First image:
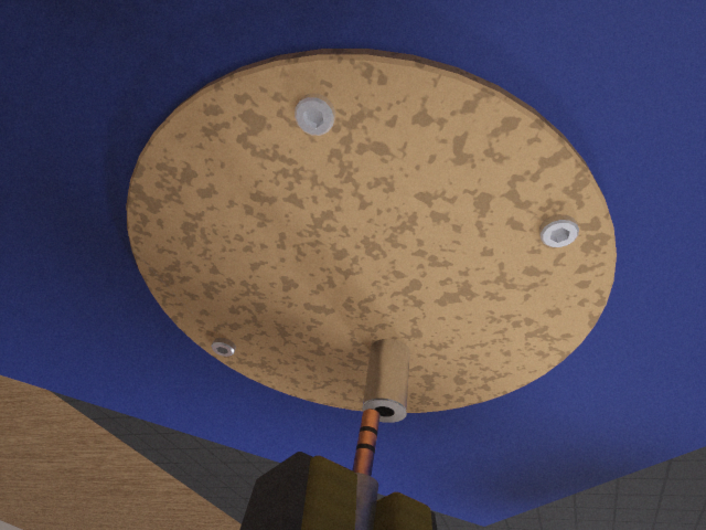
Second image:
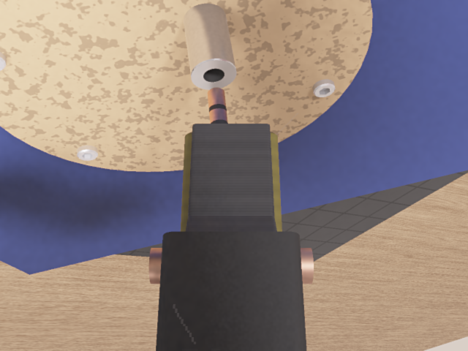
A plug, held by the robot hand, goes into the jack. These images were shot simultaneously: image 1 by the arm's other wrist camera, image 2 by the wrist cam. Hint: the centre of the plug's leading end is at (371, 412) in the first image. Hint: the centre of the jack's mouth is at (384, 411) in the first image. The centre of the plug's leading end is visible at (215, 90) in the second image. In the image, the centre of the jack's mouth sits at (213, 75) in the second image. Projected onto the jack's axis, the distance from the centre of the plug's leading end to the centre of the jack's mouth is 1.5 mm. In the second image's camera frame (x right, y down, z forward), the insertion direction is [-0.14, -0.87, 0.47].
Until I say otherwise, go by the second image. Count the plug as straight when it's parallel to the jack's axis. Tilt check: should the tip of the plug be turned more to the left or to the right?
left
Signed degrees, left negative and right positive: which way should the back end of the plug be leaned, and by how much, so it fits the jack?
+3°
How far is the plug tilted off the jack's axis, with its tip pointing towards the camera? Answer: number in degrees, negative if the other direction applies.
+5
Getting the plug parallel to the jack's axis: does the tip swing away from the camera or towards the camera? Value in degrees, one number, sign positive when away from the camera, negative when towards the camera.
+5
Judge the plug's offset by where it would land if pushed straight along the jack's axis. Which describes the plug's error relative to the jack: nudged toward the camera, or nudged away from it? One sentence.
It's nudged away from the camera.
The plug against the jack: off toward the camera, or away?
away
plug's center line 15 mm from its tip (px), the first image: (359, 487)
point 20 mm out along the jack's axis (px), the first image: (373, 519)
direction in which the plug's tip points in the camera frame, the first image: [0.18, -0.61, 0.77]
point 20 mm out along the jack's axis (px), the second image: (227, 162)
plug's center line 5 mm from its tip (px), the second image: (217, 112)
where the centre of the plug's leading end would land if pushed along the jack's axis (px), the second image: (214, 84)
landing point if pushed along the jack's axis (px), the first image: (372, 405)
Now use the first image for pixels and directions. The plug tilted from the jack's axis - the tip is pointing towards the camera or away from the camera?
away
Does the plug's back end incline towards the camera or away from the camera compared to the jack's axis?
towards
